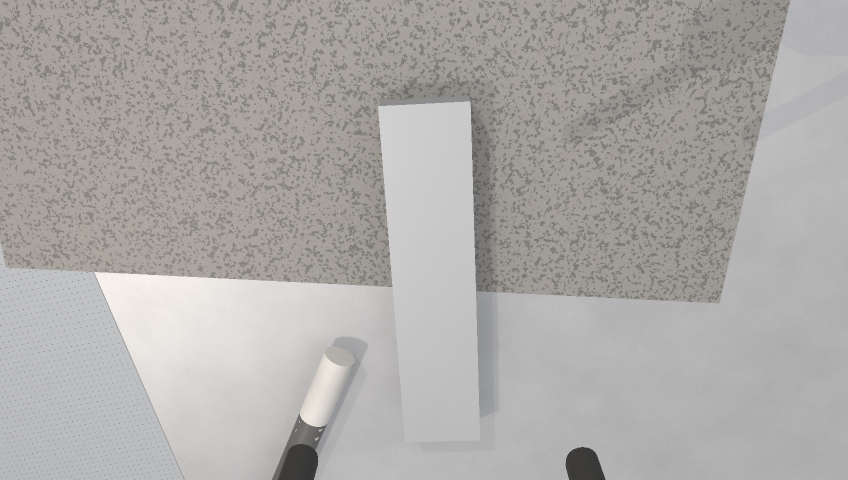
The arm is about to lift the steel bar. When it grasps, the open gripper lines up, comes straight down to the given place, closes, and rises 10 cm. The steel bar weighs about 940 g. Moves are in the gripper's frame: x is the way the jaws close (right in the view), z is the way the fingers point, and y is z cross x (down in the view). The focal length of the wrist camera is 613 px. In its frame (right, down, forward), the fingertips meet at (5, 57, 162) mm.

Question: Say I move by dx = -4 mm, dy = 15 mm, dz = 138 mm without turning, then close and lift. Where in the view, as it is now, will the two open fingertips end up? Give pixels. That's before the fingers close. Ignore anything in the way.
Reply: (367, 288) and (501, 288)

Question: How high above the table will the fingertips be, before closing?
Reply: 10 mm

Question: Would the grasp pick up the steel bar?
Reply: Yes.

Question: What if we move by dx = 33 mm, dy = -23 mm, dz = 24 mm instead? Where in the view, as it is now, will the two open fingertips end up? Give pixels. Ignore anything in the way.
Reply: (441, 334) and (670, 335)
